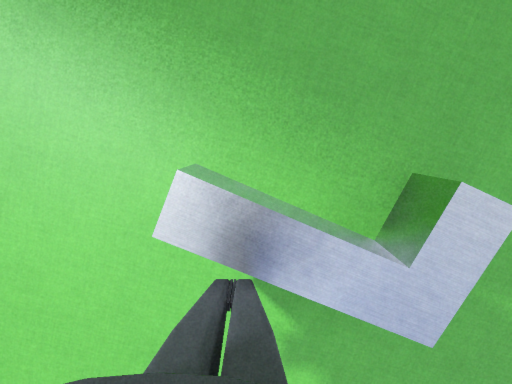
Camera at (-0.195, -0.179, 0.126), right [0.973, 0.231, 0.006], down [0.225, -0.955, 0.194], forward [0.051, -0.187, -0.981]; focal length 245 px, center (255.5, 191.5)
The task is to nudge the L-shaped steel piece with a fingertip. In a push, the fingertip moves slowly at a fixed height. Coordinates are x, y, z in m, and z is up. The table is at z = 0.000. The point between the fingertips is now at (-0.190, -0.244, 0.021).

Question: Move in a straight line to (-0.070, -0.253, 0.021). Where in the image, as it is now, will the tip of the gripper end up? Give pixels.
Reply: (463, 347)

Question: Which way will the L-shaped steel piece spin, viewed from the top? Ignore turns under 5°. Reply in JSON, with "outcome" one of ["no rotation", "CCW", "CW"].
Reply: {"outcome": "no rotation"}

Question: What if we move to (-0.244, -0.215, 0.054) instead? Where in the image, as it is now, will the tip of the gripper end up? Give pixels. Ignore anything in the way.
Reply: (73, 222)

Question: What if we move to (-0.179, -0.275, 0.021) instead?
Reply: (242, 342)

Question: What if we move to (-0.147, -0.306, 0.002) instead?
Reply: (284, 370)

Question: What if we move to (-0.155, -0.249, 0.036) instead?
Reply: (308, 330)

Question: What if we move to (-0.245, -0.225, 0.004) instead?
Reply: (139, 209)

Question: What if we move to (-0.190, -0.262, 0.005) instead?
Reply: (229, 295)
